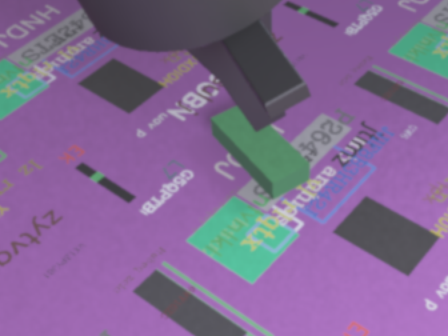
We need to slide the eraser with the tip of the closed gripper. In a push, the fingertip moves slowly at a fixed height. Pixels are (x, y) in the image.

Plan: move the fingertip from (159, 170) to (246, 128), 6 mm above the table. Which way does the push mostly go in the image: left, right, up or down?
right

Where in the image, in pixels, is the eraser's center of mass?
(259, 148)

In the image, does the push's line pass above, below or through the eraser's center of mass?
Above it

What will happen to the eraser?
It slides, and turns clockwise by about 30° (seen from above).
